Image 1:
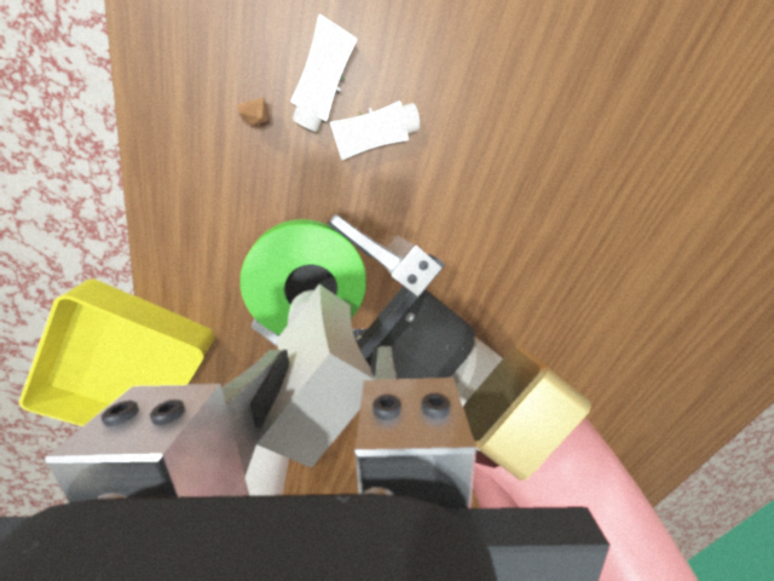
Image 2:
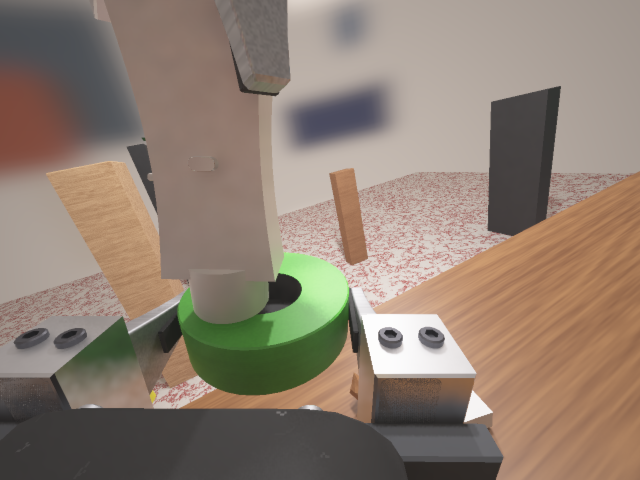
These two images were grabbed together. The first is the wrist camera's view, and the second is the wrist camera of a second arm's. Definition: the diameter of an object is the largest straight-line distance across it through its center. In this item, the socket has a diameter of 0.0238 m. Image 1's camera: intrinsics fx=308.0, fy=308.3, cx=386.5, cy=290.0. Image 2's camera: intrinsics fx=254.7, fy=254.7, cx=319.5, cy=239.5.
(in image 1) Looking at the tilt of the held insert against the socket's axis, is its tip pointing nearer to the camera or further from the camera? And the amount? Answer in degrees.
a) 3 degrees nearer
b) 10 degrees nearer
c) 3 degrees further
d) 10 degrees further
c
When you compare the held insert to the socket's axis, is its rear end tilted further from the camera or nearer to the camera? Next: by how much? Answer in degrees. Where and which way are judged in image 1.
3 degrees nearer
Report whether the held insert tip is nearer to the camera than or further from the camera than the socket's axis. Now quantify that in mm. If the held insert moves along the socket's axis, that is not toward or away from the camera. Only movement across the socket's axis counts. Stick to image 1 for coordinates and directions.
10.9 mm further
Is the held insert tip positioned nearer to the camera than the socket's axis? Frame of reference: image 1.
no
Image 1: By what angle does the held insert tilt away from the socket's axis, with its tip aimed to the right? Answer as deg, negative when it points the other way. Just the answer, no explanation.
1
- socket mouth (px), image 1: x=311, y=289
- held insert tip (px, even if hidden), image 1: x=313, y=311
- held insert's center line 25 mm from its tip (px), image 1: x=315, y=334
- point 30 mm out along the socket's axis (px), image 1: x=314, y=317
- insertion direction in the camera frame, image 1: [-0.25, -0.34, 0.90]
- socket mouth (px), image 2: x=265, y=290
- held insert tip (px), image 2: x=233, y=302
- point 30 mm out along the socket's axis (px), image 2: x=255, y=200
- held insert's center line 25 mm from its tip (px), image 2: x=224, y=222
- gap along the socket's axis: 0.7 mm
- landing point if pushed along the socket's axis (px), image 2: x=233, y=304
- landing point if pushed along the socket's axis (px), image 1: x=313, y=311
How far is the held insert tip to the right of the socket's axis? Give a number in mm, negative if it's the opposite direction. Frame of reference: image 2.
-10.1
